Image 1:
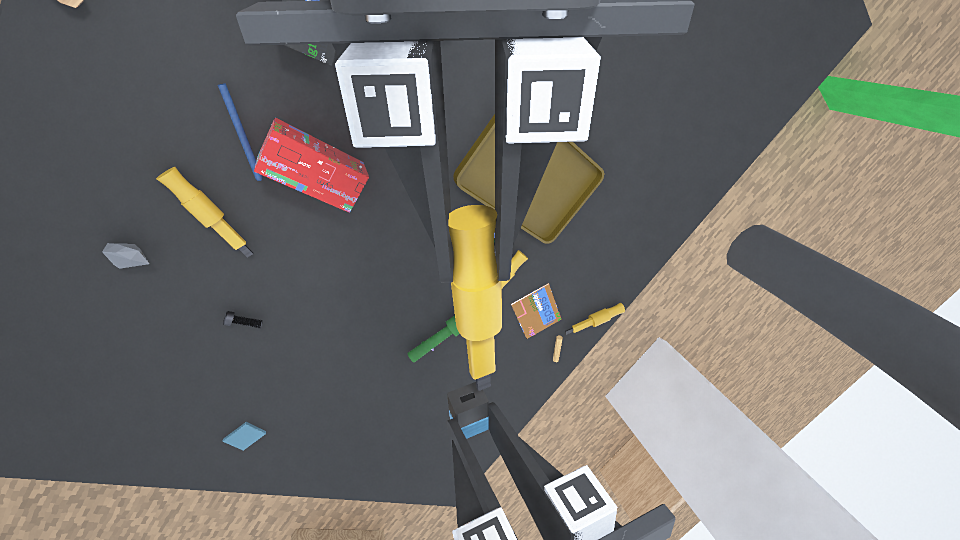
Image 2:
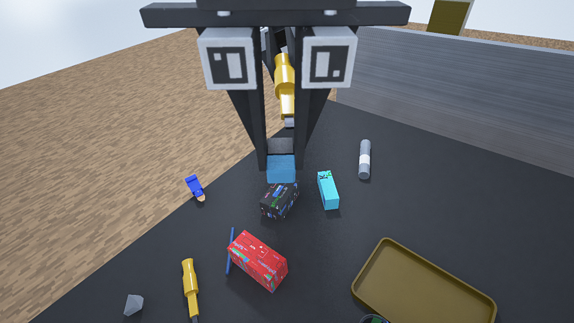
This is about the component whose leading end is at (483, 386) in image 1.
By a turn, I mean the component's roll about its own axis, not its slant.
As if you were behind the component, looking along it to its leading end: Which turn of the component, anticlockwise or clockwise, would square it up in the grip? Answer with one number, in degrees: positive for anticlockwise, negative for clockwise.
-22

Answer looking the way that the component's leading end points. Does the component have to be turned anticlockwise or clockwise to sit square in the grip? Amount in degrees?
22° clockwise
